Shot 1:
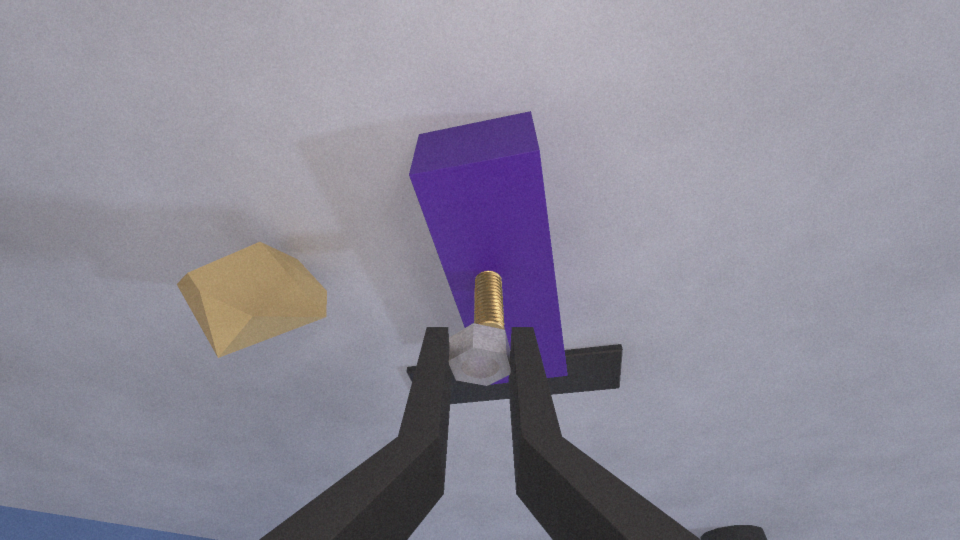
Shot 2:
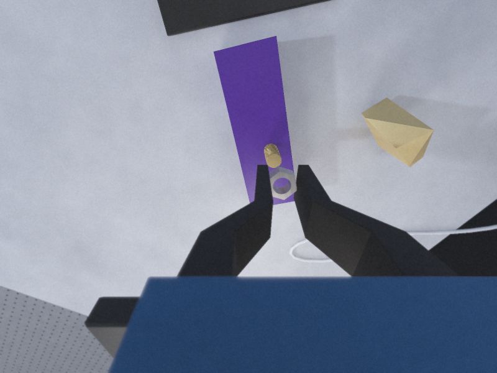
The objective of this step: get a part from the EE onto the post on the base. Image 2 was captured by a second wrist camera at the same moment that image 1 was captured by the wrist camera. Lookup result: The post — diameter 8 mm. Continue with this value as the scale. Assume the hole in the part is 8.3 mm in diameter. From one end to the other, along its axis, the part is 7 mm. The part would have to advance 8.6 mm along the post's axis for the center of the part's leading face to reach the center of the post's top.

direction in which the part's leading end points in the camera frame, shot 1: [0.00, -0.68, 0.74]
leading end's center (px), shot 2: [280, 179]
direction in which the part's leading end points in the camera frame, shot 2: [0.00, -0.44, 0.90]
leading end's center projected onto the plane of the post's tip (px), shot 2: [277, 173]
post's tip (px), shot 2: [274, 160]
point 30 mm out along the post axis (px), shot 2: [282, 187]
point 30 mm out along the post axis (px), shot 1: [491, 446]

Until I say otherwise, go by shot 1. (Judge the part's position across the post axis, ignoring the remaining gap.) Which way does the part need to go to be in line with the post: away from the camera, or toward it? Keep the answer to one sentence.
It needs to go away from the camera.

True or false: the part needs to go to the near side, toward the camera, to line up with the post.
False
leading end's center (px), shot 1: [480, 342]
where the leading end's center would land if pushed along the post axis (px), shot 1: [480, 314]
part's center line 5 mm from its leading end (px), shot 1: [480, 360]
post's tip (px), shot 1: [489, 331]
